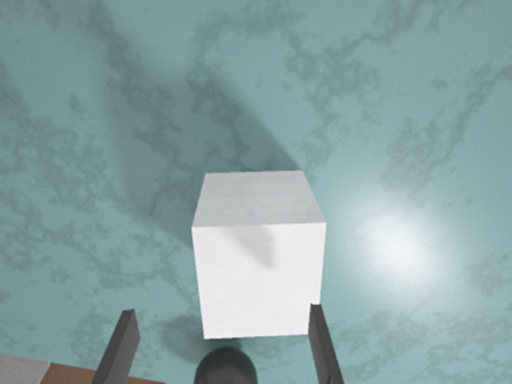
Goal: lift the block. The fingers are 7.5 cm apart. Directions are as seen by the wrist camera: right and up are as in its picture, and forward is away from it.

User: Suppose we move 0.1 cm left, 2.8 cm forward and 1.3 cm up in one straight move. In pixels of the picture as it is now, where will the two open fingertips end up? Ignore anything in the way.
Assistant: (154, 276) and (297, 272)

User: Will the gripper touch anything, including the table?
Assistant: Yes

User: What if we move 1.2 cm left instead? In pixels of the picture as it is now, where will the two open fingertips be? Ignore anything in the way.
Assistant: (109, 323) and (281, 317)

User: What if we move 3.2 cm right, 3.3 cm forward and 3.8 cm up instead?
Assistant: (219, 227) and (357, 224)
